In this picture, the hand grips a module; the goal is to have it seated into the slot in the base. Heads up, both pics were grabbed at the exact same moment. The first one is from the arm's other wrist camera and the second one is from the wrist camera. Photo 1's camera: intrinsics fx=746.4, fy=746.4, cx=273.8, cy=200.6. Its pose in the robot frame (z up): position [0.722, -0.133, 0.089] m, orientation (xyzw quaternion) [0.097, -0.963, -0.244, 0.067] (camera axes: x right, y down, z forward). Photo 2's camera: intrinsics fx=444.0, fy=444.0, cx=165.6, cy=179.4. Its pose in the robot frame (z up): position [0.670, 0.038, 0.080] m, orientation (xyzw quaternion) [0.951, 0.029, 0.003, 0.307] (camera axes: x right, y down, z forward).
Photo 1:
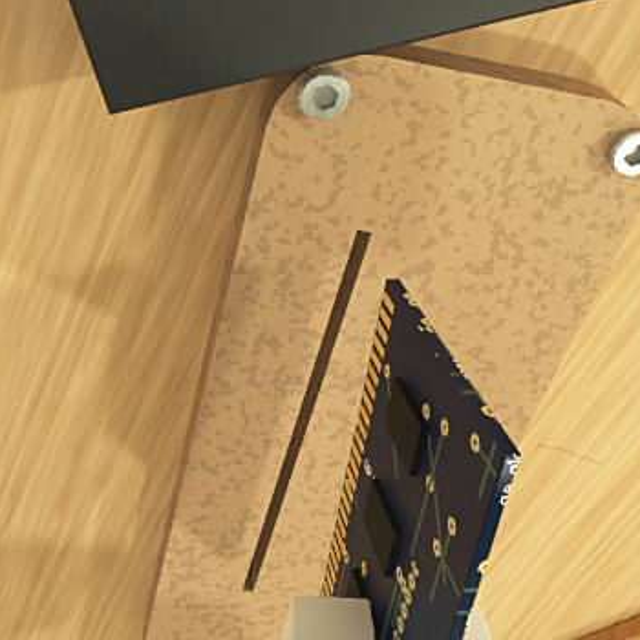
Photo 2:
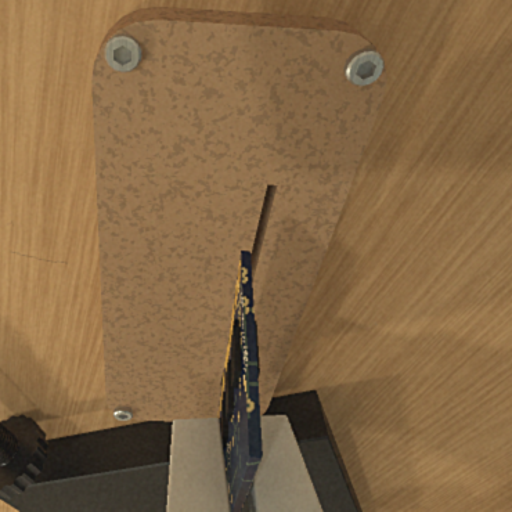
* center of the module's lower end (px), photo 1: (341, 518)
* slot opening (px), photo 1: (297, 438)
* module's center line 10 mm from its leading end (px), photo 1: (362, 579)
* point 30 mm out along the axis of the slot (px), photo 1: (324, 634)
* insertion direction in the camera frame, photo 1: [-0.08, -0.48, 0.87]
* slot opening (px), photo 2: (243, 305)
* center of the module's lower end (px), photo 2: (229, 353)
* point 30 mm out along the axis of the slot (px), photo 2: (262, 430)
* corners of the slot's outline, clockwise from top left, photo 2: (266, 189), (276, 189), (227, 383), (220, 383)
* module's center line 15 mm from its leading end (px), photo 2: (230, 426)
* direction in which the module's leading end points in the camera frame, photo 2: [0.09, -0.68, 0.73]
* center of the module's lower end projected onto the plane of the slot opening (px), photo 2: (224, 304)
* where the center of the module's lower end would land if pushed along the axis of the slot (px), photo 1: (327, 441)
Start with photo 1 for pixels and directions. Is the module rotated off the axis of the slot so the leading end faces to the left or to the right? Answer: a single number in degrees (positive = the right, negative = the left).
-7
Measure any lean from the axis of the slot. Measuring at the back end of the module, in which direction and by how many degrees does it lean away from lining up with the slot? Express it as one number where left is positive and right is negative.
-7°
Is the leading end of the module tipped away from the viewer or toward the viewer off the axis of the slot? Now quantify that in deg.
away, 5°
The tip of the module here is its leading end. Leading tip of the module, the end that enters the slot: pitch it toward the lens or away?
Toward the lens
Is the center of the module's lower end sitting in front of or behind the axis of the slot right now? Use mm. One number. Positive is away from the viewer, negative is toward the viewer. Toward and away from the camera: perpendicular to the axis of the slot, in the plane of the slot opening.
1.7
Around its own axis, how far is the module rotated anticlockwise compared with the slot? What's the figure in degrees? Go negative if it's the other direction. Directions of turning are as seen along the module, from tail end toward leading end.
4
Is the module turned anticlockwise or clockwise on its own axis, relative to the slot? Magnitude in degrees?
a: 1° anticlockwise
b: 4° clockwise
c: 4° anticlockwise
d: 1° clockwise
c
